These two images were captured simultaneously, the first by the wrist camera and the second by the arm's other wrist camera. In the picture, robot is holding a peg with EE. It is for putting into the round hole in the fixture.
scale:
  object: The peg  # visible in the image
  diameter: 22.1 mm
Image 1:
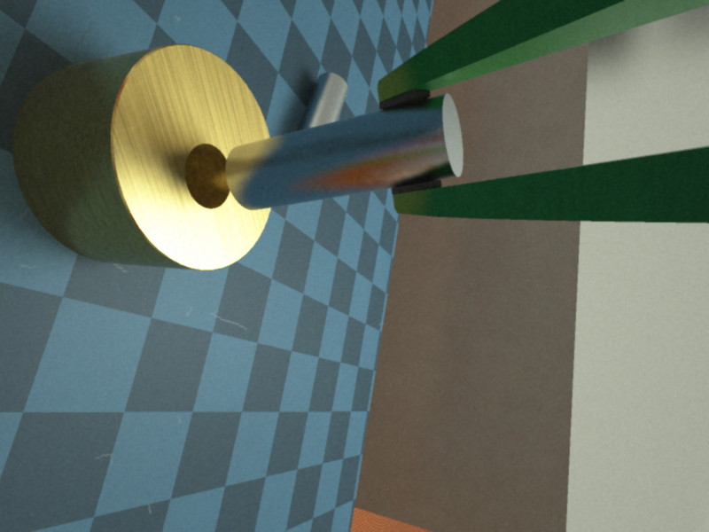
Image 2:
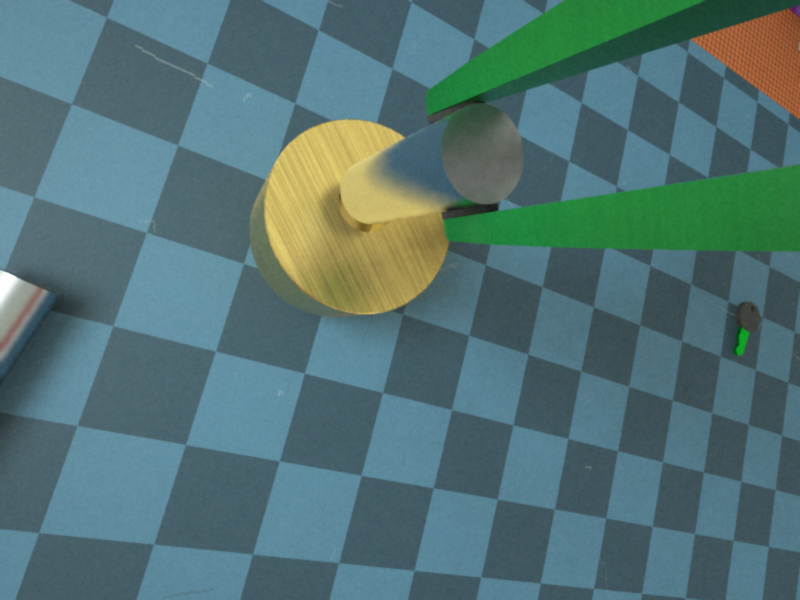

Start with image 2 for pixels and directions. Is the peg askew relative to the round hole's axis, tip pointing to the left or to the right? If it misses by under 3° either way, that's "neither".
neither

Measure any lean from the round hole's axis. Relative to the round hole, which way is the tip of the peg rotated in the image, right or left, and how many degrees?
Left, 2 degrees

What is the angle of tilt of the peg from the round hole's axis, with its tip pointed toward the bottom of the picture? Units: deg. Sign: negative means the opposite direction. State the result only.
-7

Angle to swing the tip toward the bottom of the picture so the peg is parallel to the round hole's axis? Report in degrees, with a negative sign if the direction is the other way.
7
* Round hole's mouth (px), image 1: (209, 176)
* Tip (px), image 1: (248, 178)
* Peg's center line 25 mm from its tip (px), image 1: (310, 165)
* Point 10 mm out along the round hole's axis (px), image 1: (232, 175)
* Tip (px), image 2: (370, 192)
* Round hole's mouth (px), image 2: (366, 203)
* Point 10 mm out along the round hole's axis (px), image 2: (376, 197)
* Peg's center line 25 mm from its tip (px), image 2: (399, 182)
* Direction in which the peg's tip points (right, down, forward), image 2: [-0.43, -0.07, 0.90]
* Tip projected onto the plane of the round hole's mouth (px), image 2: (357, 201)
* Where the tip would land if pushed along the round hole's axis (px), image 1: (216, 179)
